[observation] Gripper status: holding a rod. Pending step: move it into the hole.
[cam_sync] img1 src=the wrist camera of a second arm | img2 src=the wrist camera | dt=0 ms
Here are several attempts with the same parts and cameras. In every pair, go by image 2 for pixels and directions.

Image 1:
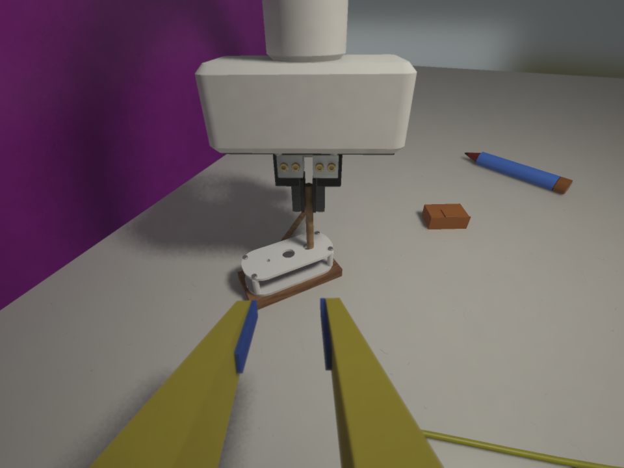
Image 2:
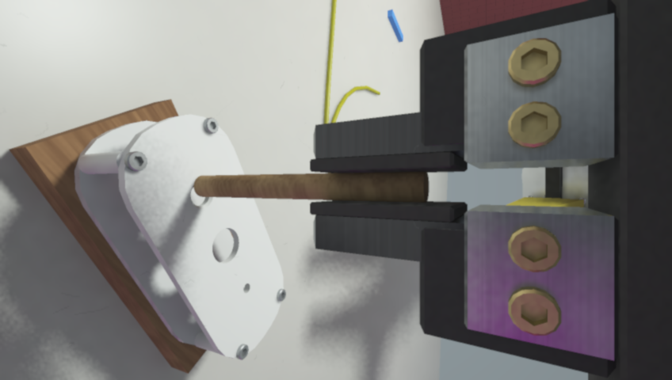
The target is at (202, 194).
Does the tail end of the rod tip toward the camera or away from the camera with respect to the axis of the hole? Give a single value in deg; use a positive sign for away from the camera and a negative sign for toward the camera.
0
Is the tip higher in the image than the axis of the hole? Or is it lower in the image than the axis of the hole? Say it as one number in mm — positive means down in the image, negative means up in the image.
-2.4
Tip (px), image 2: (202, 186)
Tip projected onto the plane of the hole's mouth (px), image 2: (202, 186)
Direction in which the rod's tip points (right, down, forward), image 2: [-0.90, 0.00, 0.44]

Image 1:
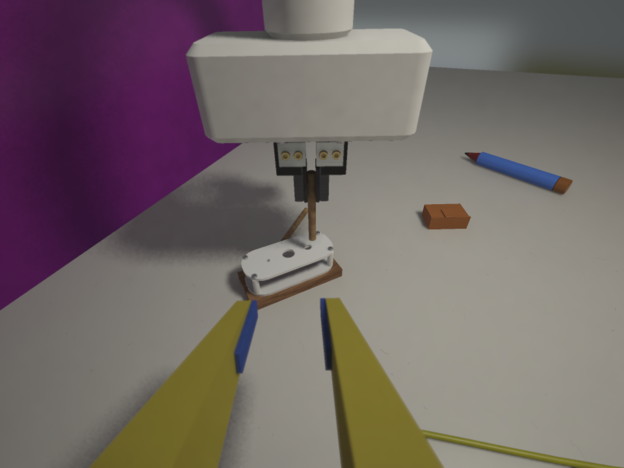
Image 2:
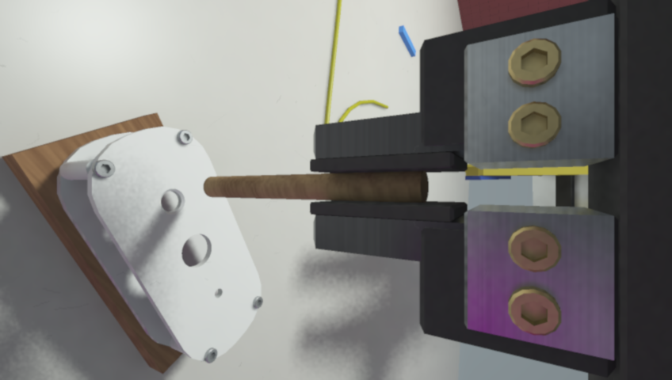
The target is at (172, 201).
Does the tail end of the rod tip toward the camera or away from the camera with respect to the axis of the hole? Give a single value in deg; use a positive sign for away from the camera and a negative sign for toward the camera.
0
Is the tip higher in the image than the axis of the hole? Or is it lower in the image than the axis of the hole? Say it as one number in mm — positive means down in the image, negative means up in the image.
-4.4
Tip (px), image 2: (212, 186)
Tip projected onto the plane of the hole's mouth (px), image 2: (185, 186)
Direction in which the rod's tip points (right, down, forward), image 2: [-0.86, 0.00, 0.51]

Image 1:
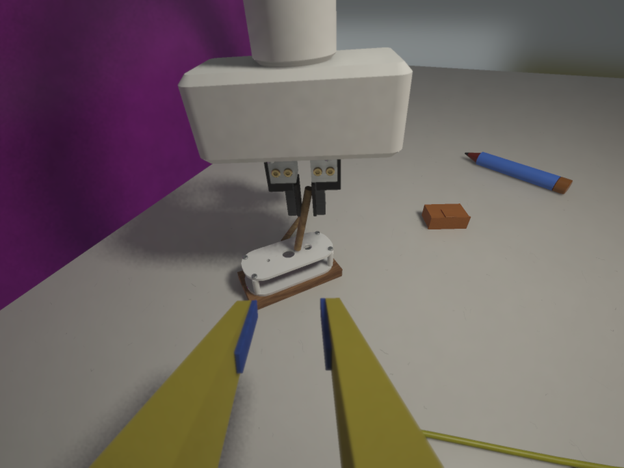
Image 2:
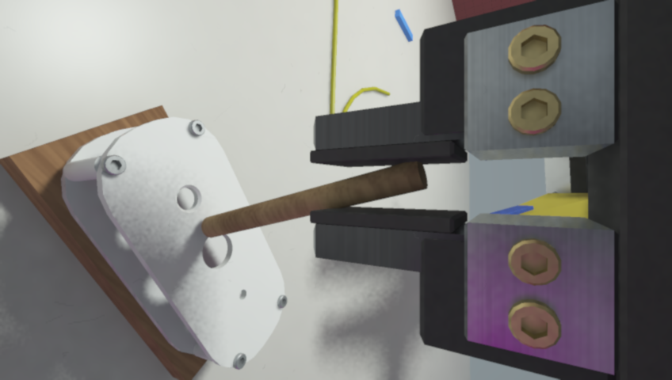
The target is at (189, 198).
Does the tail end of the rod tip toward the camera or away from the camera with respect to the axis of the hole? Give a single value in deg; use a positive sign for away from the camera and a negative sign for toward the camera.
1
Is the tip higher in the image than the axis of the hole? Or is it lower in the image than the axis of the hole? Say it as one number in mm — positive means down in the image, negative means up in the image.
7.7
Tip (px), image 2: (210, 227)
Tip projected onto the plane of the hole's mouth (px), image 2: (205, 226)
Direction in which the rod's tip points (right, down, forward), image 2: [-0.86, 0.23, 0.46]

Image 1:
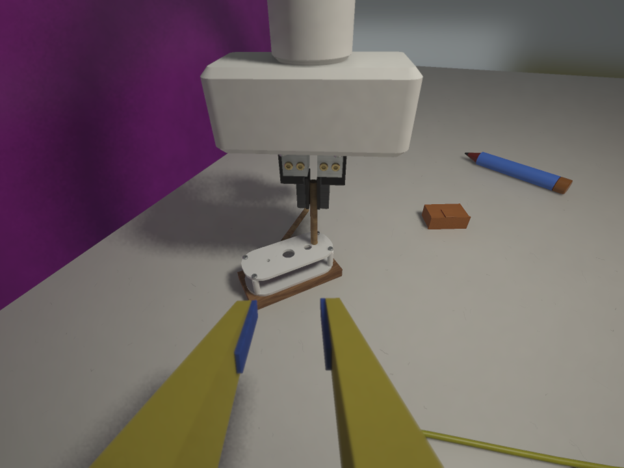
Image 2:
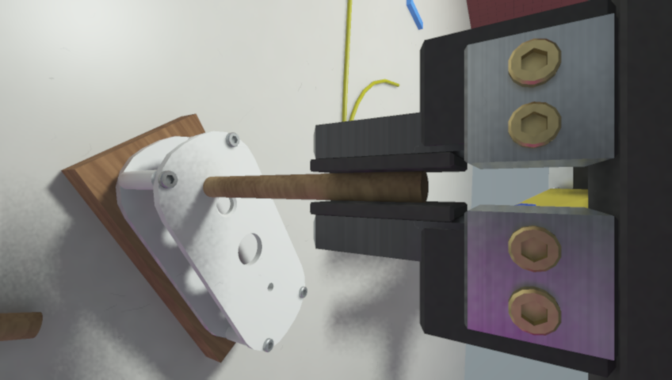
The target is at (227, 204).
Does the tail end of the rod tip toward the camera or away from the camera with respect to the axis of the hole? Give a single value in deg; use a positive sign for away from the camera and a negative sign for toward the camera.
0
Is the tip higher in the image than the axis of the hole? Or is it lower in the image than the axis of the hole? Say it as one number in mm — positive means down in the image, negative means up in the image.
-5.0
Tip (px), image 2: (212, 186)
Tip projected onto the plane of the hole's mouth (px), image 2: (211, 186)
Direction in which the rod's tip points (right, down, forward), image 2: [-0.86, 0.00, 0.50]

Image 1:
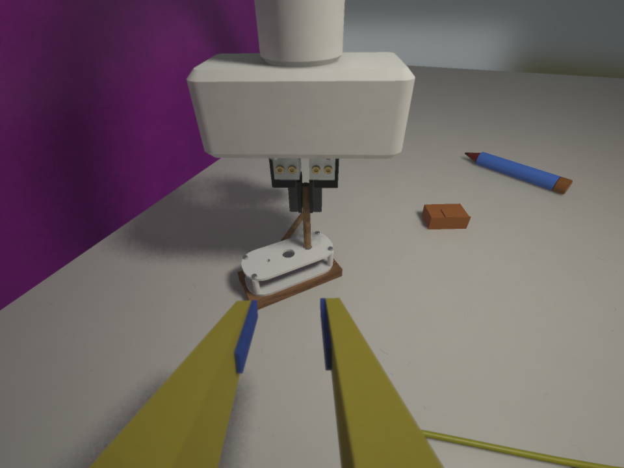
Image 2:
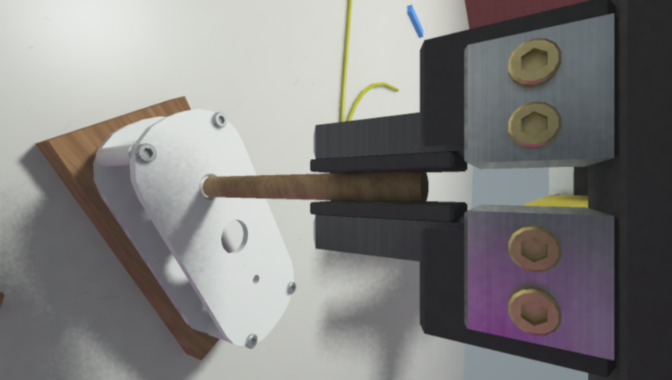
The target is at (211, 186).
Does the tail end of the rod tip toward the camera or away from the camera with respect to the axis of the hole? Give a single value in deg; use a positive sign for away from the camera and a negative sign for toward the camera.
0
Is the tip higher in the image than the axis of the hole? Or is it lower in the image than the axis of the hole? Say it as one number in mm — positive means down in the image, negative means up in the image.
0.0
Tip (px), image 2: (212, 186)
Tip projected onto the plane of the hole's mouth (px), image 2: (211, 186)
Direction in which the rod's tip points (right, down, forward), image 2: [-0.86, 0.00, 0.50]

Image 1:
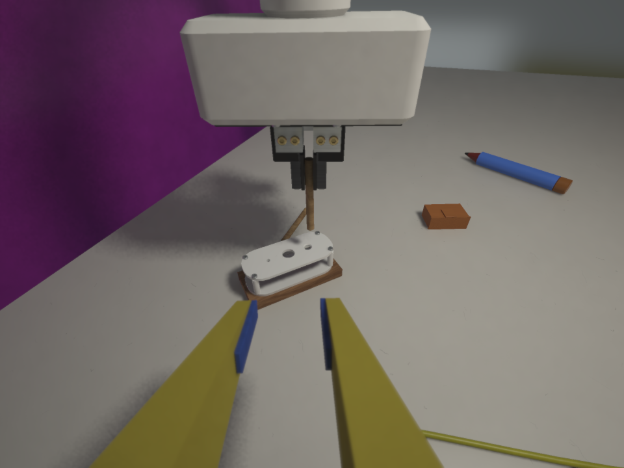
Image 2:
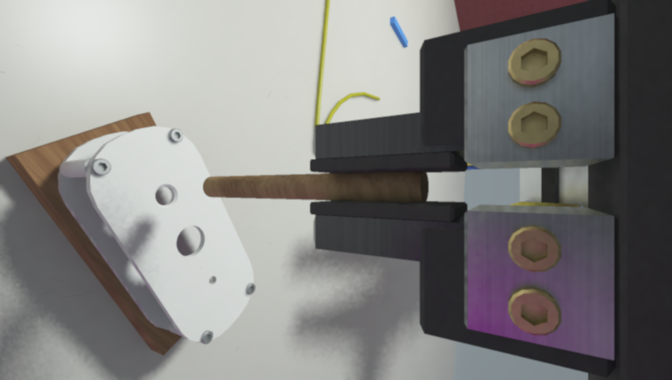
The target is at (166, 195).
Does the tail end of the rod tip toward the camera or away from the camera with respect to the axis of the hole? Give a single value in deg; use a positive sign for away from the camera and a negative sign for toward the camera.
0
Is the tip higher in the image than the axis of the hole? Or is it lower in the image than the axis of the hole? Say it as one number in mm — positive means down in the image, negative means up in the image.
-2.9
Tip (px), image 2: (212, 186)
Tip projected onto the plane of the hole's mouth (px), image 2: (169, 186)
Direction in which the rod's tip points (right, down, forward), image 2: [-0.86, 0.00, 0.50]
